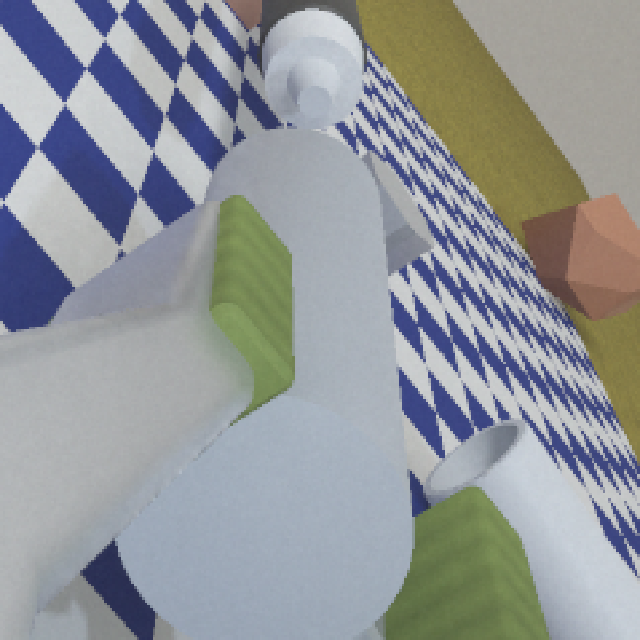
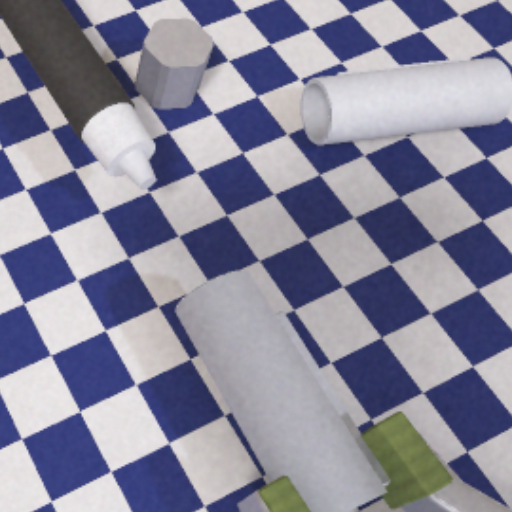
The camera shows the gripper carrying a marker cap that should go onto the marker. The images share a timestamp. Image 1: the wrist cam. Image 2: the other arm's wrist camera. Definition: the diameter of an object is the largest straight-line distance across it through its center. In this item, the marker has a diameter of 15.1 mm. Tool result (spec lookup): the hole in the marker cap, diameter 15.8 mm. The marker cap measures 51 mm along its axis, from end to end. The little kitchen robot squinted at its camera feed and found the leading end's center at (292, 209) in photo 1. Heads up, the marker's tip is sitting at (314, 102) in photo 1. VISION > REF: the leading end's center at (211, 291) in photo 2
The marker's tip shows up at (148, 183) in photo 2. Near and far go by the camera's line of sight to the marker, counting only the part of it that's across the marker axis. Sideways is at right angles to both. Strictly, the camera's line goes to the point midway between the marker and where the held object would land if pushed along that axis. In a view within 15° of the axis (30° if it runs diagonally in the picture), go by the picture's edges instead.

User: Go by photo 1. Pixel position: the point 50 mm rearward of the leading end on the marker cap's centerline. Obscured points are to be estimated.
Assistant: (262, 515)
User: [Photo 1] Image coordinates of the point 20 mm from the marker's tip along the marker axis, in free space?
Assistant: (318, 159)
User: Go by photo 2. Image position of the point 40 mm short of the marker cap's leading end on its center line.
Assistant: (310, 458)
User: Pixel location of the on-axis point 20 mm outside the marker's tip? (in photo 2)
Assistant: (192, 249)
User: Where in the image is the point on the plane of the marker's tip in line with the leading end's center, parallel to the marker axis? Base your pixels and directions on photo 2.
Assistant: (144, 191)
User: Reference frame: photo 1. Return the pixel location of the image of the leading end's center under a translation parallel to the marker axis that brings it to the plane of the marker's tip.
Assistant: (292, 114)
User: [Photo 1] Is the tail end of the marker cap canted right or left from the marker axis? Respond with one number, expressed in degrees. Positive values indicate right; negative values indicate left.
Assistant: -2.1
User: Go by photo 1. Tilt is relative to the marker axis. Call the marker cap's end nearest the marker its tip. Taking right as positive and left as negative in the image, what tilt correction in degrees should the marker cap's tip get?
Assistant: -2.1°
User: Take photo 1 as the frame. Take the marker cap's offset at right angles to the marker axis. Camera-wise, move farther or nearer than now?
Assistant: Nearer
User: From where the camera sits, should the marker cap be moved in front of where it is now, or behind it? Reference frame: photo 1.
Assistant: in front
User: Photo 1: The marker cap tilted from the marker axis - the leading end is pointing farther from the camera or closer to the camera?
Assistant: Farther
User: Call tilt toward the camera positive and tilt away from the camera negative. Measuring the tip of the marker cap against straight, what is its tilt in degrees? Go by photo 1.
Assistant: -2.2°
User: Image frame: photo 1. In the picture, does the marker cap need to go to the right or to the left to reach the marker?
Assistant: It needs to go to the right.
